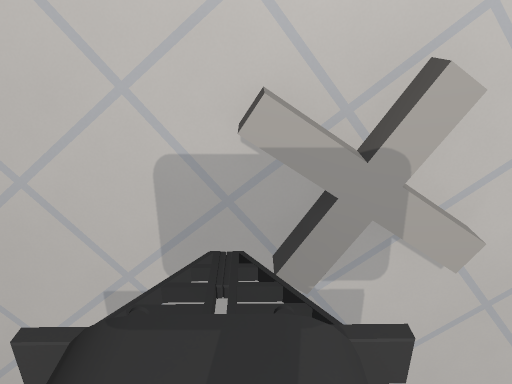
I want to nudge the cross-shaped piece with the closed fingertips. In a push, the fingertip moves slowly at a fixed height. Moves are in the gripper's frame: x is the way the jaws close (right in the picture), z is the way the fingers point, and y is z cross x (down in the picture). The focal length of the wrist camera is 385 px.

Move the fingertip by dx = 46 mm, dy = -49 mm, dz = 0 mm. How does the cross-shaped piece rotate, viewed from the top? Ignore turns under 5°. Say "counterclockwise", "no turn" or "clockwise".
clockwise

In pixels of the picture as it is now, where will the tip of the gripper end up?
[366, 122]

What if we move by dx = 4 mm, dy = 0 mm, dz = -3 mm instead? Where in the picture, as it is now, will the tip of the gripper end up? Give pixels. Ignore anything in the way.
[236, 262]

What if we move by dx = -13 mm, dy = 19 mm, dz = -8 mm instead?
[191, 314]

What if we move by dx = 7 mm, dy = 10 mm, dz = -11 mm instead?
[246, 300]
